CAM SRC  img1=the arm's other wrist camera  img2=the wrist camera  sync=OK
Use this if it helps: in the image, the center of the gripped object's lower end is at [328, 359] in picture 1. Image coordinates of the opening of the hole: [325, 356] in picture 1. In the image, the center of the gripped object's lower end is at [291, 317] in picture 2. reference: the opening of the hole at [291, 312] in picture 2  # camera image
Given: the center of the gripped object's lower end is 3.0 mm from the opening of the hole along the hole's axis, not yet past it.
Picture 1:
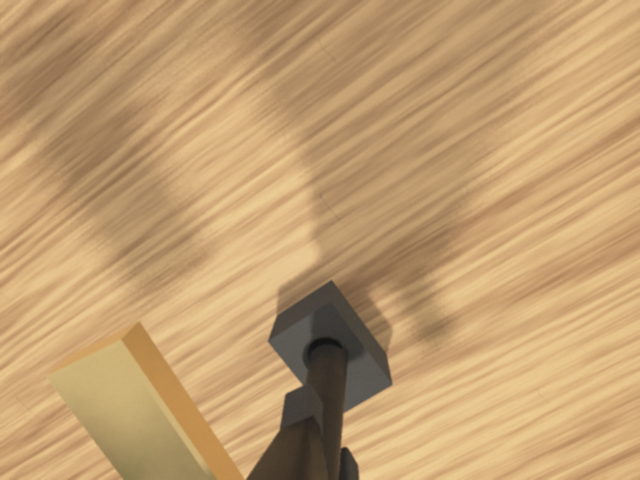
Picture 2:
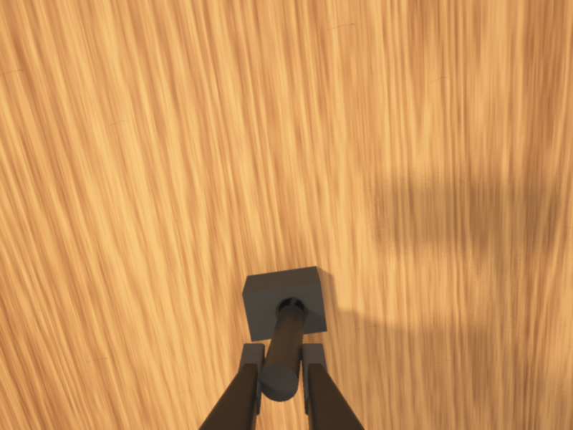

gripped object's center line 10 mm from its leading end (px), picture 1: [326, 380]
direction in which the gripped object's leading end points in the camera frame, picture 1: [0.10, -0.41, 0.91]
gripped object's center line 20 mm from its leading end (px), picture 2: [287, 338]
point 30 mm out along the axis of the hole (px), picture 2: [293, 351]
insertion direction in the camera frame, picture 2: [-0.01, -0.22, 0.98]
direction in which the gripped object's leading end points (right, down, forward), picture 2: [0.10, -0.09, 0.99]
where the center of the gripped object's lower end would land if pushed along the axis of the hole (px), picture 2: [291, 314]
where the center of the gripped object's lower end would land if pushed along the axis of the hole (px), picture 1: [329, 355]

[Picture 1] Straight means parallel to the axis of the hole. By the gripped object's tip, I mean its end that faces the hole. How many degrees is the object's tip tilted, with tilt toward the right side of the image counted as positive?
3°

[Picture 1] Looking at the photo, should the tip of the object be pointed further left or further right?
It should be pointed further left.

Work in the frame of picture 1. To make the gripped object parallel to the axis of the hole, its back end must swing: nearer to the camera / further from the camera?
nearer
